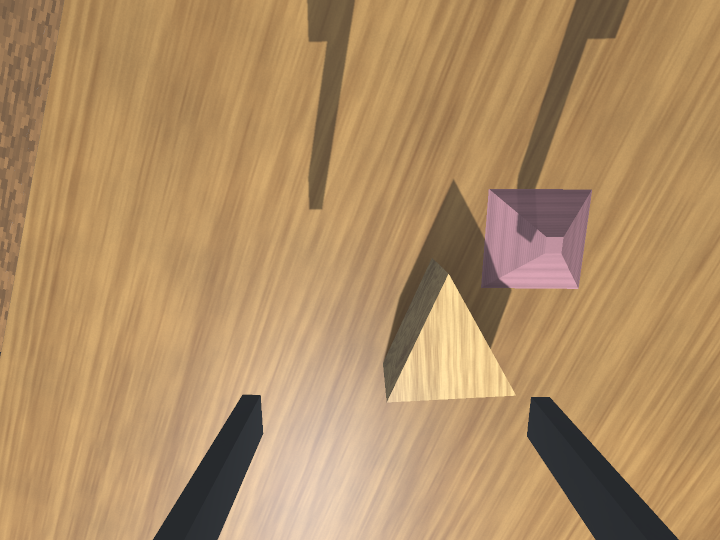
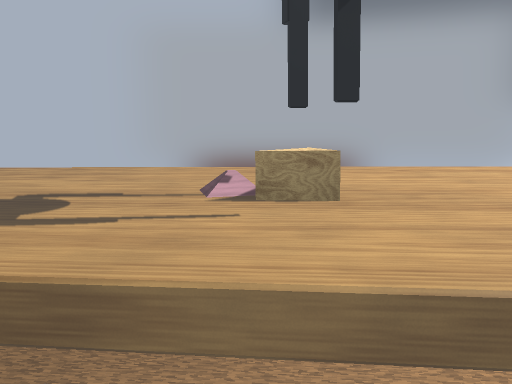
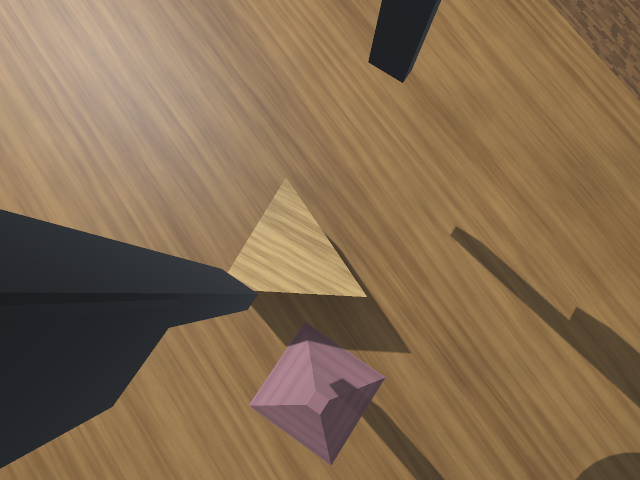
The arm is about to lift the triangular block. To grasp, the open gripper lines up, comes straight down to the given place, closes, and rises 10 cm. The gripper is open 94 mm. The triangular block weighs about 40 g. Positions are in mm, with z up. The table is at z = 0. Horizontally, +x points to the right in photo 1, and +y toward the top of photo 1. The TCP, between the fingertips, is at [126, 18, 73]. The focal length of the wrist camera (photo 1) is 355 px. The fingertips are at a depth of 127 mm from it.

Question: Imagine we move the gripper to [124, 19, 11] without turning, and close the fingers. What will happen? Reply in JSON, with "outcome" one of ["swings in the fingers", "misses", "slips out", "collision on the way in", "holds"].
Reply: {"outcome": "collision on the way in"}
